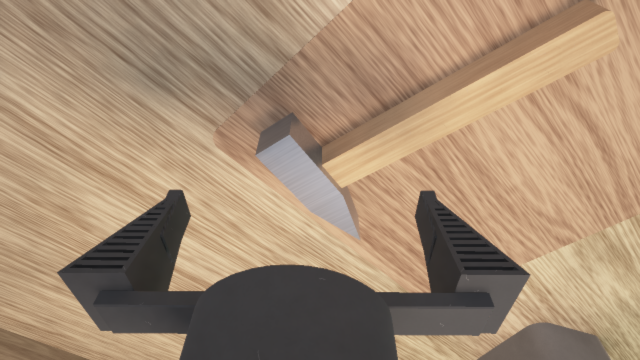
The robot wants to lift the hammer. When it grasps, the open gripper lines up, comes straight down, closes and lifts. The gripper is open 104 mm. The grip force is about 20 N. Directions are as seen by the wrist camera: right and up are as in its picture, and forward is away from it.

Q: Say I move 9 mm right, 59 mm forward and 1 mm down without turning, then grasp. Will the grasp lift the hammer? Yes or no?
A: No

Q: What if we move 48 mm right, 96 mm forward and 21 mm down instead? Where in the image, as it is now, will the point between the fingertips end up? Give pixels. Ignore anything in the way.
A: [376, 225]

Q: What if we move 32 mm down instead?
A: [301, 275]

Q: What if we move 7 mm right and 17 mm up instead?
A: [316, 166]

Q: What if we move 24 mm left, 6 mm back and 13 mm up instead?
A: [245, 174]
